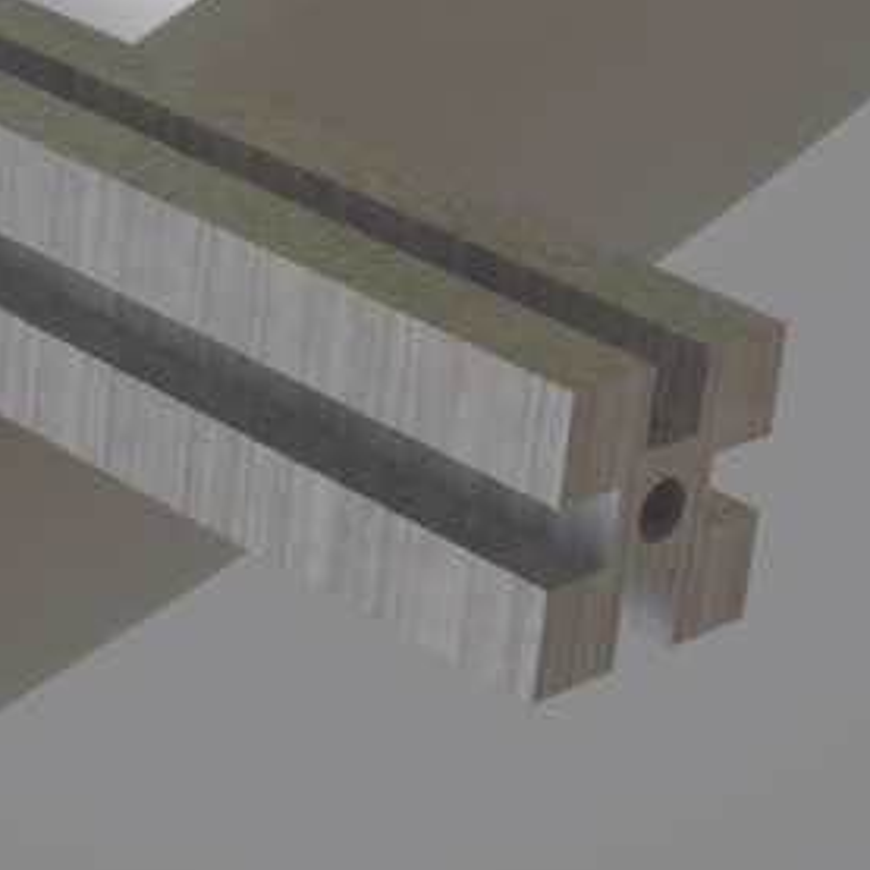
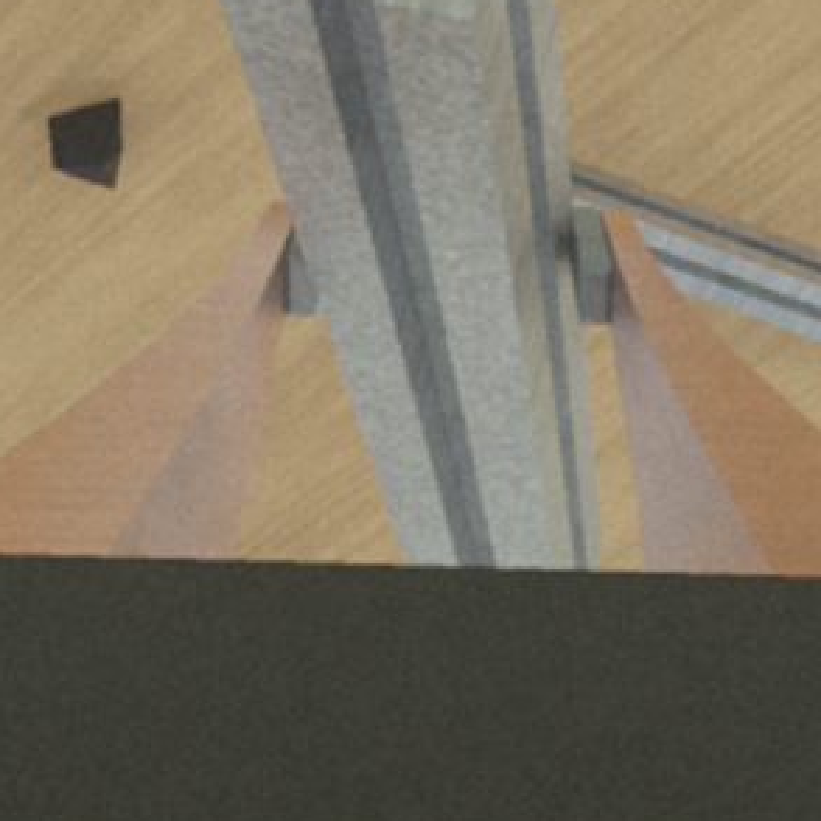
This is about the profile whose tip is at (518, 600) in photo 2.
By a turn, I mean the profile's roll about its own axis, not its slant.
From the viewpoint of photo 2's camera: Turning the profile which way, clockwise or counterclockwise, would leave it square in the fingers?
counterclockwise
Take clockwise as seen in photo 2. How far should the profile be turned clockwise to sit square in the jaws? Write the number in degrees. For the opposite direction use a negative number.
-13.4
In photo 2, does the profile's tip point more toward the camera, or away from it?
away
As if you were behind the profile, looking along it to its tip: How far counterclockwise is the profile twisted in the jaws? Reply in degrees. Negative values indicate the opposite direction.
-13.4
